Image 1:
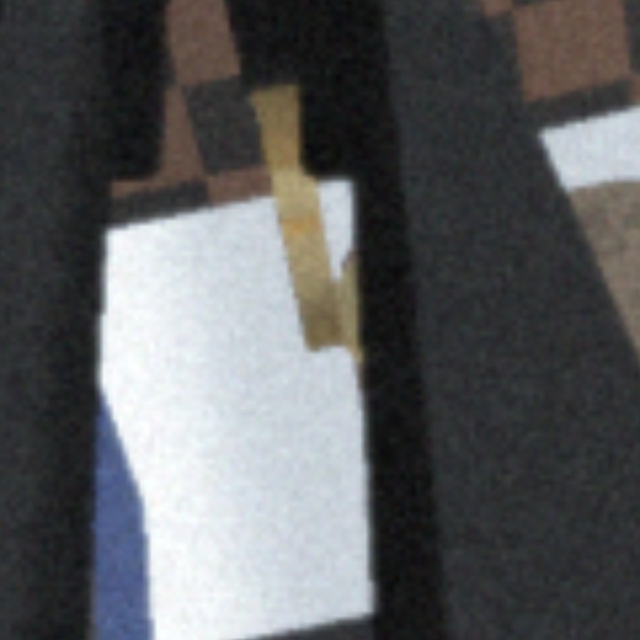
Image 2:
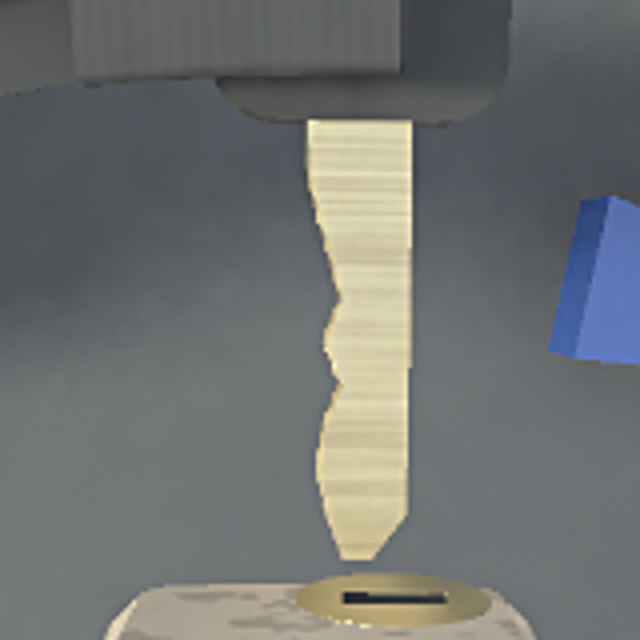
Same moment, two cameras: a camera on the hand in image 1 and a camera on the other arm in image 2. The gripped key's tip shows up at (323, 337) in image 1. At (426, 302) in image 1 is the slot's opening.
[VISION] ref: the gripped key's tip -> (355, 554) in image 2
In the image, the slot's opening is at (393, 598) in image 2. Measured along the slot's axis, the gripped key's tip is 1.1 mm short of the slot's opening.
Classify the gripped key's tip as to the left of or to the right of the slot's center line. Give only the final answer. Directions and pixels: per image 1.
Left
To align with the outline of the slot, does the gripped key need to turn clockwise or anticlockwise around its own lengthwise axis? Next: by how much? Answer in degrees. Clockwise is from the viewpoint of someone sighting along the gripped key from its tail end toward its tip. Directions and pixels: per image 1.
4.5° clockwise
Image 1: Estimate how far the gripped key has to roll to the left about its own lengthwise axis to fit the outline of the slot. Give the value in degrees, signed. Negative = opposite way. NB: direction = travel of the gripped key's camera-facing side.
+4.5
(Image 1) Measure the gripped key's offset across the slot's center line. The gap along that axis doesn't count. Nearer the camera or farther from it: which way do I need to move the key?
Farther from it.
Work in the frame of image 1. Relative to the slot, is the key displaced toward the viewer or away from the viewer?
Toward the viewer
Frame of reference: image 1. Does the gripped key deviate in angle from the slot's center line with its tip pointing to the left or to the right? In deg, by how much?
0.3° left
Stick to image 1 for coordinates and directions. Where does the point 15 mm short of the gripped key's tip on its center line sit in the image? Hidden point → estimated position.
(293, 182)
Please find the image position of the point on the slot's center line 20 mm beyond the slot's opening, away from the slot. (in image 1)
(399, 86)
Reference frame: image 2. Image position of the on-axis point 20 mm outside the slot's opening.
(399, 279)
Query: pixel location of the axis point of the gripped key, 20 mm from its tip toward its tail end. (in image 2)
(357, 258)
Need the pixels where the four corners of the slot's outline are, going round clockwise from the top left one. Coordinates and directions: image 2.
(341, 592), (444, 594), (448, 605), (341, 604)
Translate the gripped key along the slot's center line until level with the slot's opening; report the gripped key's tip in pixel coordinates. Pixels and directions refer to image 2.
(355, 571)
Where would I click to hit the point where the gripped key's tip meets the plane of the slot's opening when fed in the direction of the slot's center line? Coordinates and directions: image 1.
(325, 347)
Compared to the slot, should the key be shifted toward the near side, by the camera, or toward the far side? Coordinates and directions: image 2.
Toward the near side, 7 mm.
